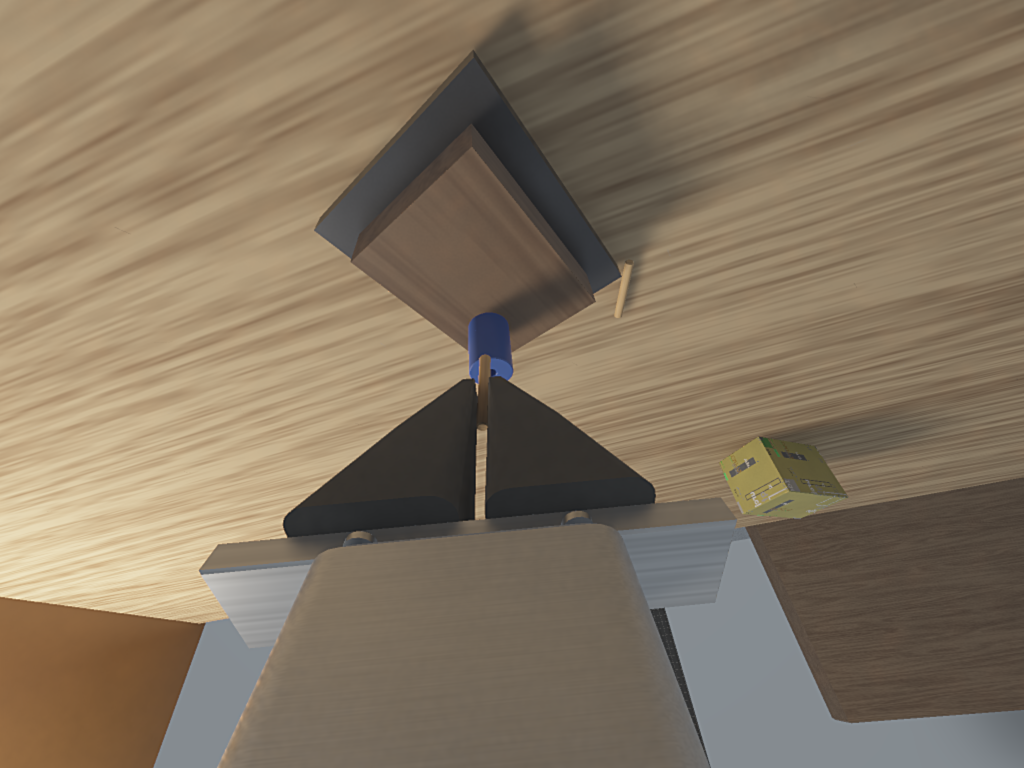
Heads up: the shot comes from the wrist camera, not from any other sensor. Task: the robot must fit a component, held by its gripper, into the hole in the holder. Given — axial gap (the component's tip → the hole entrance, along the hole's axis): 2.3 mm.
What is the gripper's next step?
Tilt the component's tail end 3.1 degrees right and 7.1 degrees away from the camera, pivoting on its tip. Move the component 2 mm right and 11 mm away from the camera. Then slide it straight in.
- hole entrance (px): [491, 373]
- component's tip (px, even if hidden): [485, 358]
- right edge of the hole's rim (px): [496, 372]
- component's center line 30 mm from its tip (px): [482, 419]
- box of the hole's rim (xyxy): [485, 369, 496, 376]
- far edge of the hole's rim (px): [491, 376]
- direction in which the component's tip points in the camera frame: [-0.03, -0.69, 0.73]
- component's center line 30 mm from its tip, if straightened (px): [488, 426]
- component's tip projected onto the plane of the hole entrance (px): [485, 353]
